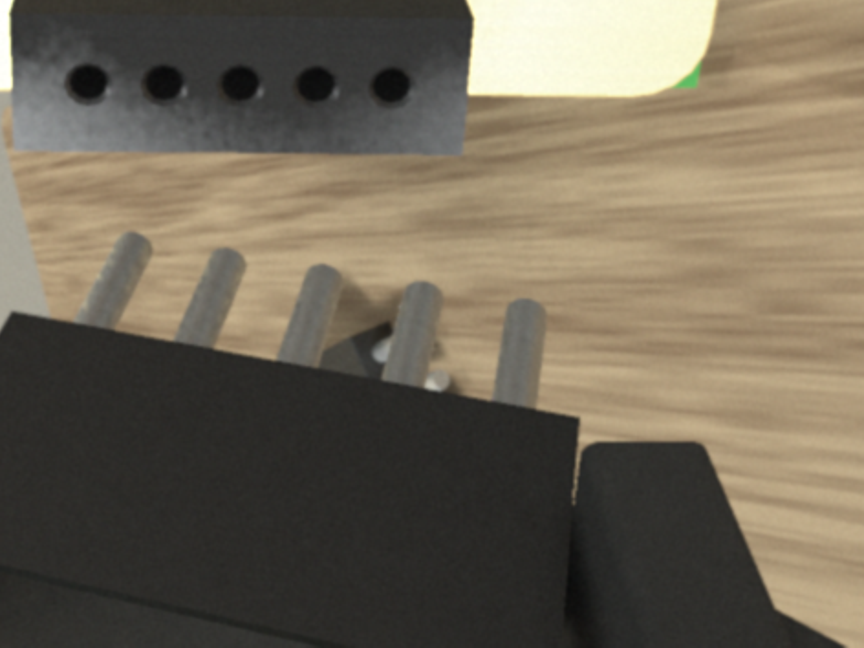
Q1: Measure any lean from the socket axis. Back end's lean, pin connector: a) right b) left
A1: b
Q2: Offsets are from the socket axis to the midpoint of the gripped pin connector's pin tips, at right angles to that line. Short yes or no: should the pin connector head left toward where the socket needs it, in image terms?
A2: Yes
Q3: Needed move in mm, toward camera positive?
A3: -2 mm
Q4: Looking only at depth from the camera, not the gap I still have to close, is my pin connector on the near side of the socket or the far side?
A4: It's on the near side.
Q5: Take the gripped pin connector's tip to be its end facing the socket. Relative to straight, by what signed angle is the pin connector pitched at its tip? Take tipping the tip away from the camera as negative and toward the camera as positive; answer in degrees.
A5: +4.6°
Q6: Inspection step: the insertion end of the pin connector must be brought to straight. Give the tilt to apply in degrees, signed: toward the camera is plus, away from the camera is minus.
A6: -4.6°
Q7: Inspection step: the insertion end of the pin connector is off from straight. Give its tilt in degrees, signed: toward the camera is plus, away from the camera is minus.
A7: 4.6°
